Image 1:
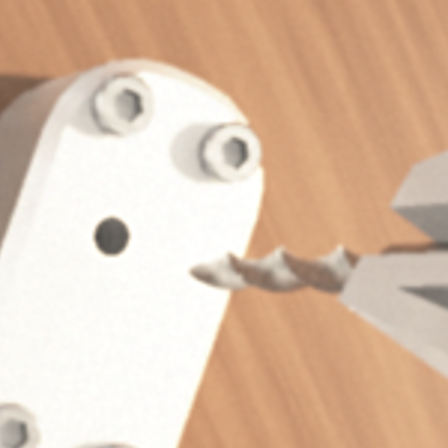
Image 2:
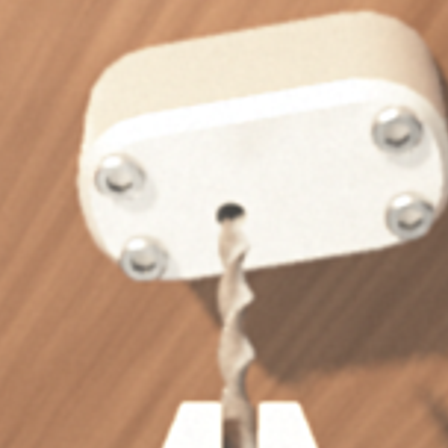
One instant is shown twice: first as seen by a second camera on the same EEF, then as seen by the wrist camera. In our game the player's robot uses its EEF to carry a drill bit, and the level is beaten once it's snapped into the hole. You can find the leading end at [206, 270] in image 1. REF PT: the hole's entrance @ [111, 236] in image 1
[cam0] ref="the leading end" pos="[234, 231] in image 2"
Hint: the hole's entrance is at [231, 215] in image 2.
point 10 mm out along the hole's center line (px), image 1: [161, 233]
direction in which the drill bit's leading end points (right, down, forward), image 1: [-0.27, -0.11, 0.96]
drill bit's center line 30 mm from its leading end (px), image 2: [238, 430]
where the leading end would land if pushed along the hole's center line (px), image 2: [234, 177]
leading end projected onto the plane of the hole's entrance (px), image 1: [153, 270]
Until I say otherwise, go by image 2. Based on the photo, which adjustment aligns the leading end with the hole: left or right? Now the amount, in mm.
left, 0.4 mm
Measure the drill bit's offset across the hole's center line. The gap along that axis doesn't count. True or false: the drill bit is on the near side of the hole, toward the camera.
True
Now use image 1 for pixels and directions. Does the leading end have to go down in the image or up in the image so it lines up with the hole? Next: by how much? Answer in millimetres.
up, 3.1 mm
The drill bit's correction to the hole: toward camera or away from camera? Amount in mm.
Toward camera, 3.9 mm.
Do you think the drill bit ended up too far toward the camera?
No
